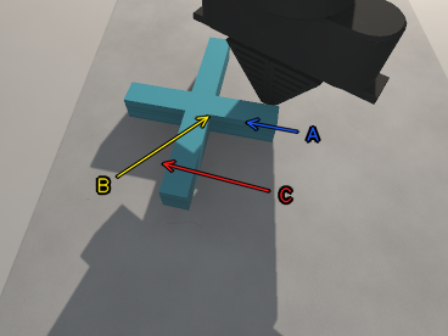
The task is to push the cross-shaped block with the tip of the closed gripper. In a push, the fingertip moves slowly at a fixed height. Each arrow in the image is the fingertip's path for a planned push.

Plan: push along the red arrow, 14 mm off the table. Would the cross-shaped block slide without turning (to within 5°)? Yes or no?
No
